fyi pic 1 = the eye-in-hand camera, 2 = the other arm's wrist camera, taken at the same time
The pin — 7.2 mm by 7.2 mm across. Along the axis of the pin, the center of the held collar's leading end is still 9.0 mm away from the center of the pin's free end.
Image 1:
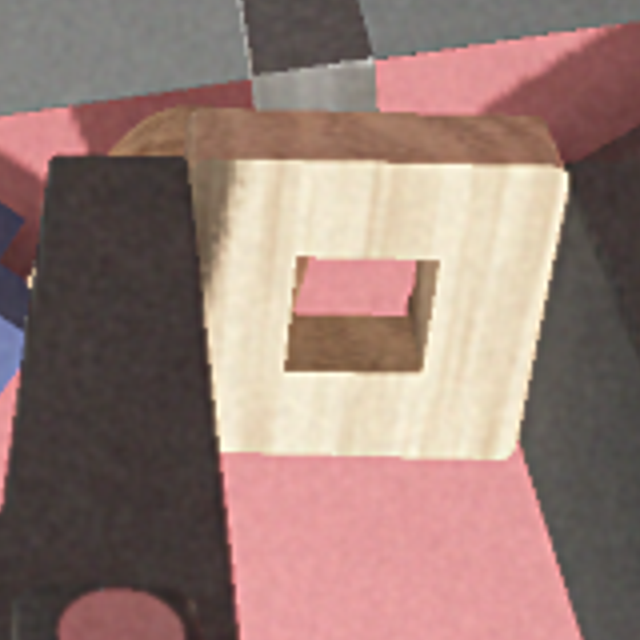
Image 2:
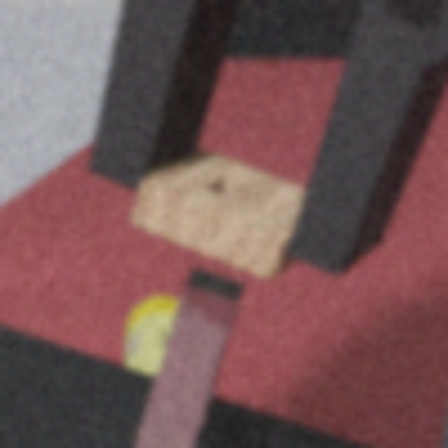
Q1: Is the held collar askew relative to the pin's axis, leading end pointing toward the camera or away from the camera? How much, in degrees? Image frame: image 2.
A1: Toward, 0.2 degrees
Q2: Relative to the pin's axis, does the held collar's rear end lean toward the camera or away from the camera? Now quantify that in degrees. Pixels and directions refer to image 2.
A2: Away, 0.2 degrees
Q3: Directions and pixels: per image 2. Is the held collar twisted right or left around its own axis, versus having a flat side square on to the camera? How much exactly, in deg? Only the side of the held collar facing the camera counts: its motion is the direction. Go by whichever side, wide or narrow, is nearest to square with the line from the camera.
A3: Left, 16.9 degrees
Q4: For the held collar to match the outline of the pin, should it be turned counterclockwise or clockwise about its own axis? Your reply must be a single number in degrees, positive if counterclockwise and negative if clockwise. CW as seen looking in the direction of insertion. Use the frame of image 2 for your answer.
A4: 10.9
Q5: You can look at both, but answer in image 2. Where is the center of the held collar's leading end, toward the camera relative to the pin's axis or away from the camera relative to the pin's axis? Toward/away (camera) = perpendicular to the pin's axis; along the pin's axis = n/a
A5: Toward
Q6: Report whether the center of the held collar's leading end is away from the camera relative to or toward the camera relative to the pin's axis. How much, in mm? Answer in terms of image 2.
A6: Toward, 4 mm
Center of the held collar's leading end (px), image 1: (349, 259)
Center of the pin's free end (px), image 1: (319, 118)
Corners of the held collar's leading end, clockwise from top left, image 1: (187, 105), (550, 113), (495, 399), (168, 390)
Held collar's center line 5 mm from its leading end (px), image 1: (358, 308)
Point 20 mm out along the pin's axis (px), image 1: (359, 307)
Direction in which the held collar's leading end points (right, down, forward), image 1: [0.04, -0.57, 0.82]
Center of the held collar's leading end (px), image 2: (229, 233)
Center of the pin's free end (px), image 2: (215, 284)
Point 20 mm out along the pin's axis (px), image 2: (256, 146)
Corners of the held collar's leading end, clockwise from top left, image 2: (128, 223), (190, 188), (326, 243), (272, 282)
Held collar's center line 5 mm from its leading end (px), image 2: (239, 198)
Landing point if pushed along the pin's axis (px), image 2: (211, 296)
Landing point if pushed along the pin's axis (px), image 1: (331, 178)
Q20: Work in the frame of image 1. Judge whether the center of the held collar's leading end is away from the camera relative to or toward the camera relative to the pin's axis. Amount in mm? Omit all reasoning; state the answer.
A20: Away, 4 mm
